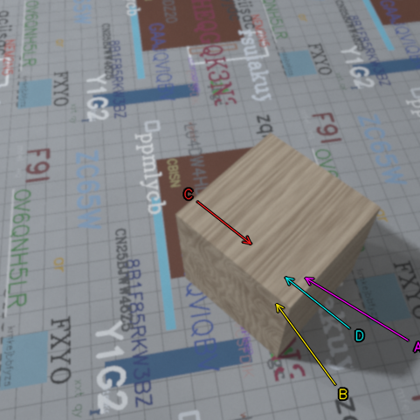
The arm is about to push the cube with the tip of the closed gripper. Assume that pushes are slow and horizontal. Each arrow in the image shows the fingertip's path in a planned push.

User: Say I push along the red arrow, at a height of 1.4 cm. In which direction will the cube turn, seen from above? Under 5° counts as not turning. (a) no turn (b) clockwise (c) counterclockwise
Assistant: a
